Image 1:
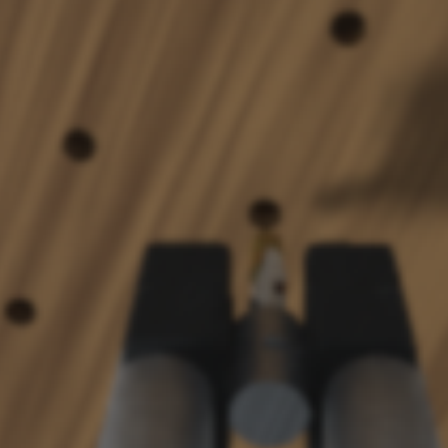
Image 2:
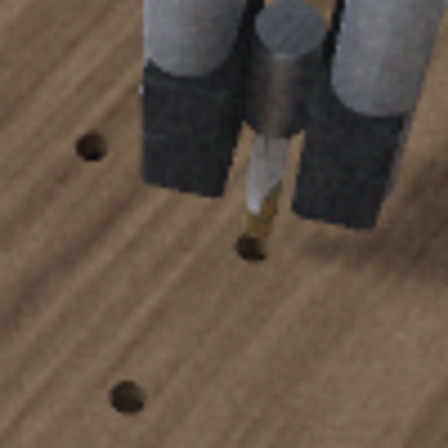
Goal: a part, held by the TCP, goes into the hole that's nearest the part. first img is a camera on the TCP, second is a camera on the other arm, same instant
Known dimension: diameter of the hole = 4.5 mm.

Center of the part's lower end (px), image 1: (266, 244)
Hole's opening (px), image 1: (264, 214)
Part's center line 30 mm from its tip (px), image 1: (268, 382)
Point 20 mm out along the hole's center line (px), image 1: (264, 291)
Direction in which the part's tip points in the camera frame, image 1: [0.04, -0.38, 0.92]
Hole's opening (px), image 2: (253, 247)
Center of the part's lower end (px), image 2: (258, 225)
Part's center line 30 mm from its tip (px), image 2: (285, 61)
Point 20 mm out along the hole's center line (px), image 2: (268, 151)
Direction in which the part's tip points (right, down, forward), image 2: [-0.03, 0.45, 0.89]
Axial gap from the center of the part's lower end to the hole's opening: 6.6 mm
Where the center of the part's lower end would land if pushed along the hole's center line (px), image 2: (253, 254)
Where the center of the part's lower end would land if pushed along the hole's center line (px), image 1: (266, 221)

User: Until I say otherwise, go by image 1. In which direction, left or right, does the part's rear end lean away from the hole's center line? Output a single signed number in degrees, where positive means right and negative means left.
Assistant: 0

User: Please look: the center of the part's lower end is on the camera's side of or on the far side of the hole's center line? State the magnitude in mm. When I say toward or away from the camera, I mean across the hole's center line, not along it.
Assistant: Far side, 1.1 mm

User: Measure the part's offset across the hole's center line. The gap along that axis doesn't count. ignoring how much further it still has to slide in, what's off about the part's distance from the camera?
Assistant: it's too far

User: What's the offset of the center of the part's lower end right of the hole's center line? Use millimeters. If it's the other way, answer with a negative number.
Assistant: +0.2

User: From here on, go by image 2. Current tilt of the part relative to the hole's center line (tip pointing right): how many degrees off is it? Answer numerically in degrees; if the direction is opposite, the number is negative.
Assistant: -1

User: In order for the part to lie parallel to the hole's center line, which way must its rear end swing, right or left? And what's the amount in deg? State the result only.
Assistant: Left, 1°
